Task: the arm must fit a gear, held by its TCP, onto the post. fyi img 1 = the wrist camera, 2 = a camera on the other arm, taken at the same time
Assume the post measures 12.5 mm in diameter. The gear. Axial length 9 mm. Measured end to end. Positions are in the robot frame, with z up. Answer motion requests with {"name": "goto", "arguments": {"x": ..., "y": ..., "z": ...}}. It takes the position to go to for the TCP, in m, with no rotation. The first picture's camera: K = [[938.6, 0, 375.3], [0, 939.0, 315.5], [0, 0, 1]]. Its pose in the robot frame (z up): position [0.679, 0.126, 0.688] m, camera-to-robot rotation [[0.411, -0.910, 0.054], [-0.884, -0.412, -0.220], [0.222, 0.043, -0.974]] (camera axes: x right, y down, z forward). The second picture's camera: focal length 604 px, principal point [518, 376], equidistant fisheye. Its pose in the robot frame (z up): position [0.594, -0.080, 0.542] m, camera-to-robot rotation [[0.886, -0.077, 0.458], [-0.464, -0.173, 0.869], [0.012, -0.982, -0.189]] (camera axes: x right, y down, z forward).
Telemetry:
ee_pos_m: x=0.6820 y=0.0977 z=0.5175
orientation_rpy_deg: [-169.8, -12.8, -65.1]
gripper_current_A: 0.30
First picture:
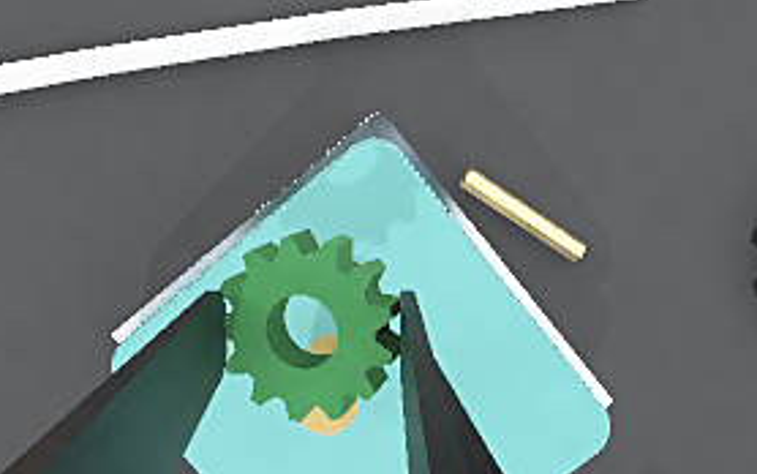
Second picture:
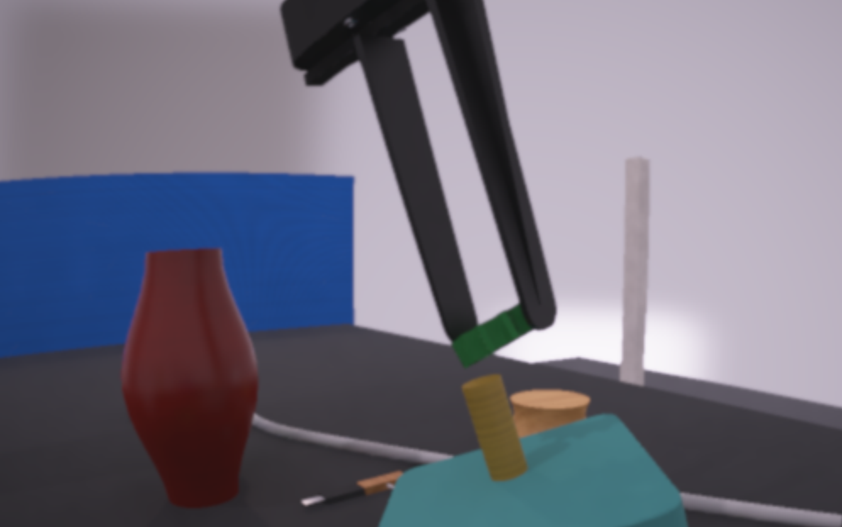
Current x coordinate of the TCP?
0.6820

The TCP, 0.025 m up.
{"name": "goto", "arguments": {"x": 0.6820, "y": 0.0977, "z": 0.5425}}
